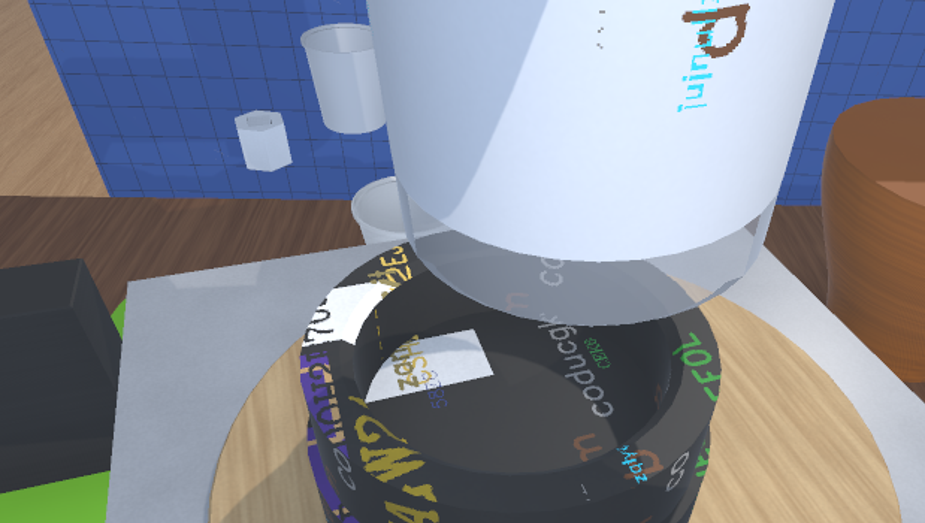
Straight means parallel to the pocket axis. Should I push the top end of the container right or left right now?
Right

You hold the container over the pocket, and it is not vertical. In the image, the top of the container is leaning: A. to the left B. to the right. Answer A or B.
A

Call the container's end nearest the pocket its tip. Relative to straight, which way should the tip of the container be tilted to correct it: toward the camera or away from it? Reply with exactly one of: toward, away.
toward

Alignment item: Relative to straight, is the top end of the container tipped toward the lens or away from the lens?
The top end is tipped 3° toward the lens.

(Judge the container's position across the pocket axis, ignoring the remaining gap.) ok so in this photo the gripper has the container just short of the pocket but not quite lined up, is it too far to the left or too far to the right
too far to the right

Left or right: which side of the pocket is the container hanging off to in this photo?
right

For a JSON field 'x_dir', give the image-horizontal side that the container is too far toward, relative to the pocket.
right
